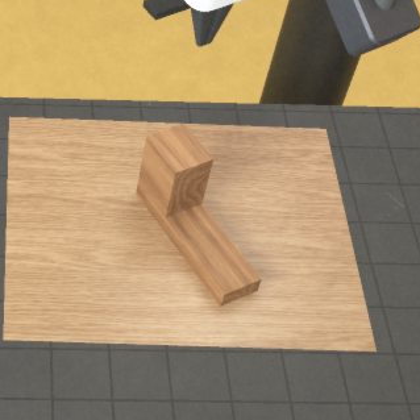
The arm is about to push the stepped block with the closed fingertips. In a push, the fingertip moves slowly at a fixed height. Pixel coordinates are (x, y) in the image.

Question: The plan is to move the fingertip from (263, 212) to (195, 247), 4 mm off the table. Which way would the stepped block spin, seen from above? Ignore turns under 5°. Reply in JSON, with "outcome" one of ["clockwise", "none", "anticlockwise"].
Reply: {"outcome": "clockwise"}
